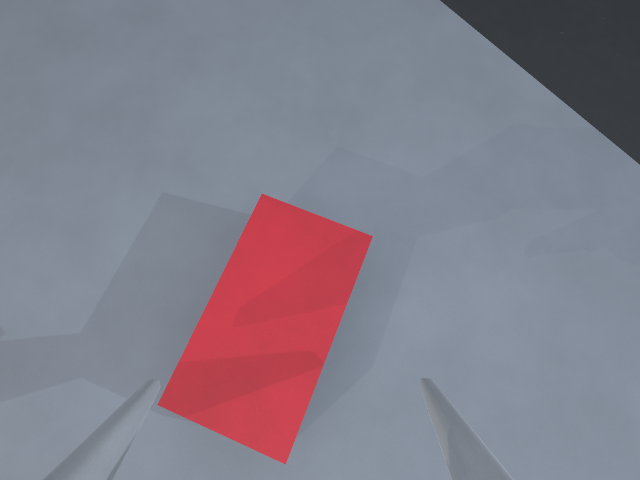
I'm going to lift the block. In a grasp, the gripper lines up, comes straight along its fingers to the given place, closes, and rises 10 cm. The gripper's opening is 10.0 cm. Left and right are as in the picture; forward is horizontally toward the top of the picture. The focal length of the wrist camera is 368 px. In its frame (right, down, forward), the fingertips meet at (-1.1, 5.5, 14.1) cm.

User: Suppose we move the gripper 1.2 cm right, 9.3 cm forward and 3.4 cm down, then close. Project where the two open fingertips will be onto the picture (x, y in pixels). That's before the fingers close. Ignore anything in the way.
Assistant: (229, 196) and (412, 196)

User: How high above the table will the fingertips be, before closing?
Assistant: 3.0 cm

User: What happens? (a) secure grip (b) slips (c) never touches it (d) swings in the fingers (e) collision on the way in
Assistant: b

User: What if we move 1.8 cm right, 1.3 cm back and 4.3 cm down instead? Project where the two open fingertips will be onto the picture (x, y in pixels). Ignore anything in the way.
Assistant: (230, 405) and (435, 404)

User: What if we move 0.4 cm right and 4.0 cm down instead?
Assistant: (202, 377) and (406, 376)
